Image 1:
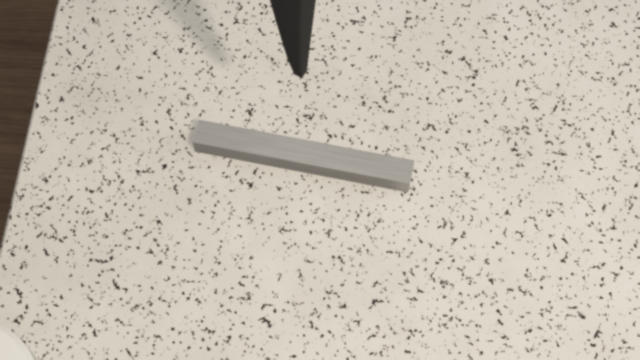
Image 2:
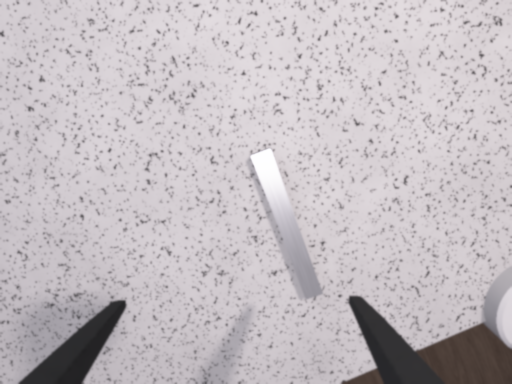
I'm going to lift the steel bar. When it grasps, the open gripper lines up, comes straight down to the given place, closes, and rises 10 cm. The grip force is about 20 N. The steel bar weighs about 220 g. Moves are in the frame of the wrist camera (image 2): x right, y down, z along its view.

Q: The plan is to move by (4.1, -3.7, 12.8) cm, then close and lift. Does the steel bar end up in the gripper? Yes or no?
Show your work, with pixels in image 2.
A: Open fingertips: (234, 208) and (355, 206)
Their height above the table: 0.5 cm
Way in: clear.
The fingers overlap it by 0.8 cm from their tips.
Width at the pads: 1.7 cm
Once gripped, the pads press on it about 10° from head-on.
Weight: about 220 g
Center of mass: (288, 225), 1.6 cm horizontally from the middle of where it's gripped
The pads can hold that.
Answer: Yes
